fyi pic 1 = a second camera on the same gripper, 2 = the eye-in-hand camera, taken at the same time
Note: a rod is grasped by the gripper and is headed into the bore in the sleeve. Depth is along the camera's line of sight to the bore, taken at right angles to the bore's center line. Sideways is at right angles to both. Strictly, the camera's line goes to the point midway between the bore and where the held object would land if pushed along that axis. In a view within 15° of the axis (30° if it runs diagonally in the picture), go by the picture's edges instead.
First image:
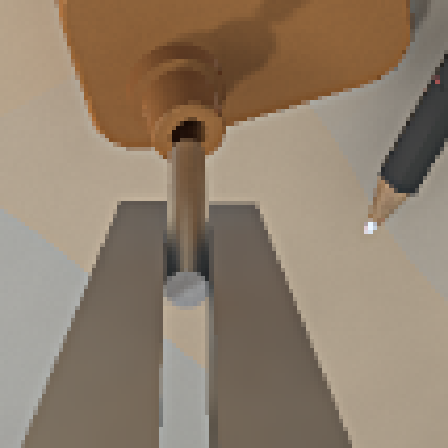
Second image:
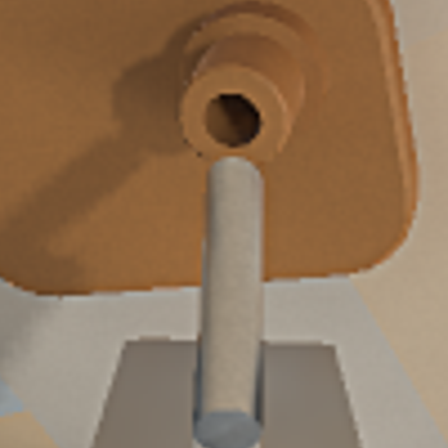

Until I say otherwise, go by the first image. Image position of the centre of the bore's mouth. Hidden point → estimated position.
(189, 135)
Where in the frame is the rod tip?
(187, 156)
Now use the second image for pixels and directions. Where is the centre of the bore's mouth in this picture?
(232, 120)
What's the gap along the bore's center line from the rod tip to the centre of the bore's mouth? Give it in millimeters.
7.5 mm
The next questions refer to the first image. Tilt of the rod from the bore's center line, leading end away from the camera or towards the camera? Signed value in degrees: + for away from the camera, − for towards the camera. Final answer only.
13
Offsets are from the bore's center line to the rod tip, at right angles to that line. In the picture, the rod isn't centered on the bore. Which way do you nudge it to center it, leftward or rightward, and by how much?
Rightward, 1.1 mm
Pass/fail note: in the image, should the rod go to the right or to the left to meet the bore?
To the right
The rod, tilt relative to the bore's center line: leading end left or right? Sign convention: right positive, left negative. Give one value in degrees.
8
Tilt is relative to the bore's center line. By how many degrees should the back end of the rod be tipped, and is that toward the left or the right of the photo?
8°, toward the right.
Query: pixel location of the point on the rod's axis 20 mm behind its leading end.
(187, 234)
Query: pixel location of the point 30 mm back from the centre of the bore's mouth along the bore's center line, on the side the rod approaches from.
(233, 281)
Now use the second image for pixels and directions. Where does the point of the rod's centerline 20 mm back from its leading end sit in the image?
(230, 326)
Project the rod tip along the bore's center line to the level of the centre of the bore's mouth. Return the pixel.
(249, 145)
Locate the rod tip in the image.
(233, 179)
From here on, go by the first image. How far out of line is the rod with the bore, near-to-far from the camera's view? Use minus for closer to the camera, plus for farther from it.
-2.9 mm
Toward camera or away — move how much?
2.9 mm away from the camera.
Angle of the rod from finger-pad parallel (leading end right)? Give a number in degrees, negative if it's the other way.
0
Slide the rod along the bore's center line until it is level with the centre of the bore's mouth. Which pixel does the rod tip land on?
(178, 123)
